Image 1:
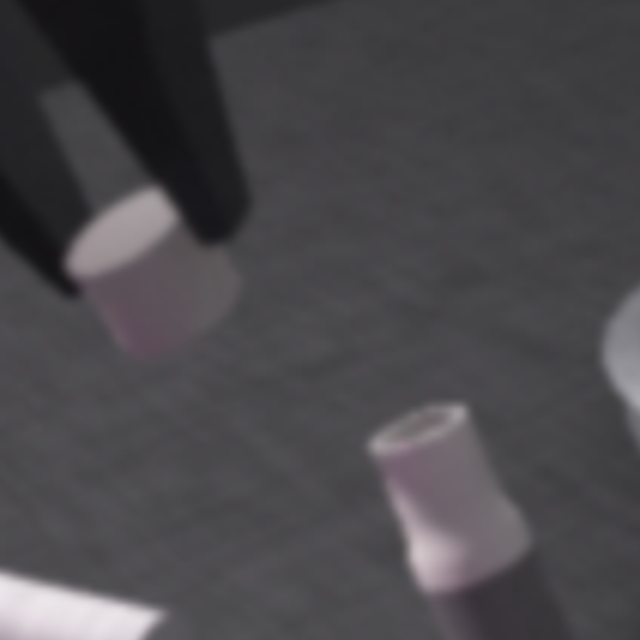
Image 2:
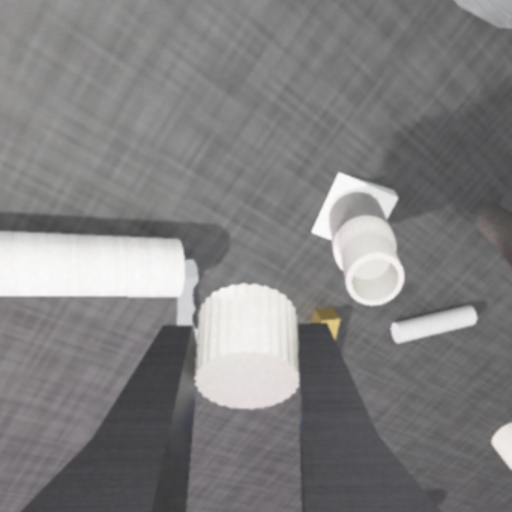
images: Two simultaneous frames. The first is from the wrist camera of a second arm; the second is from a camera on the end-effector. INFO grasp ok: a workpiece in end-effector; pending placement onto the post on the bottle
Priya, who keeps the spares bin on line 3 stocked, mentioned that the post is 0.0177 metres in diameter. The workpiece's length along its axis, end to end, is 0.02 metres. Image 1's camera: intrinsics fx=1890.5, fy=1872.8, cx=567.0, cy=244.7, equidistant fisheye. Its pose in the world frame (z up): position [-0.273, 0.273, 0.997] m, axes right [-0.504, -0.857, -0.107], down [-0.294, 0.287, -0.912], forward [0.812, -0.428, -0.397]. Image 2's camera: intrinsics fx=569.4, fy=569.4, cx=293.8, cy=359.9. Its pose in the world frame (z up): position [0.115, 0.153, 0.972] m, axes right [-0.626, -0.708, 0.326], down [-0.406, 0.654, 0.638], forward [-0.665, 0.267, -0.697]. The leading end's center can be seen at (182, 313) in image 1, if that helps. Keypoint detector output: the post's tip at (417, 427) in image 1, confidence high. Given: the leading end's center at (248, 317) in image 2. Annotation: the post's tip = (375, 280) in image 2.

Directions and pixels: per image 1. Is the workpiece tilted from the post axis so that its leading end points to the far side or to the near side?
far side

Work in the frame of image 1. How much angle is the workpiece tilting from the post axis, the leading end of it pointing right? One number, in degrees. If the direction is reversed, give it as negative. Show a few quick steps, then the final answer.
Leading end at (182, 313)
10 mm back along its center line: (153, 271)
If it were straight, that would be at (160, 263)
The difference has a component of 8.3 px left
At about 5.56 px/mm, that's 8.3 / 5.56 = 1.5 mm
Its back end leans asin(1.5 / 10) = 9° that way, so its leading end points right
So: +9

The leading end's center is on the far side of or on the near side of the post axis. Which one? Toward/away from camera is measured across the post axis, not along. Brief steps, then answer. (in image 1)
Image 1: leading end at (182, 313), post at (417, 427)
Image 2: leading end at (248, 317), post at (375, 280)
Let g be the gap along the axis, d the offset away from image 1's camera, and s the offset to the right in image 1
s ≈ -29.9 mm
In image 1 it looks 35.6 mm out along the axis: 0.97 g + 0.25 d + 0.01 s = 35.6
In image 2 it looks -1.4 mm out along the axis: 0.48 g - 0.87 d - 0.13 s = -1.4
Solving: g = 31.0 mm, d = 23.2 mm
So: far side
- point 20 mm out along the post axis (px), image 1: (372, 323)
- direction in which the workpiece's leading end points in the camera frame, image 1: [0.41, 0.76, 0.50]
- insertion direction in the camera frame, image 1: [0.36, 0.91, 0.19]
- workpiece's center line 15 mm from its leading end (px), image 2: (247, 365)
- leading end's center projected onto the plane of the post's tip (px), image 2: (251, 264)
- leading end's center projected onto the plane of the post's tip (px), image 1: (250, 465)

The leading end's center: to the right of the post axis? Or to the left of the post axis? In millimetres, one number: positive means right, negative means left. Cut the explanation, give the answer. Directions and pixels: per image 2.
-36.2
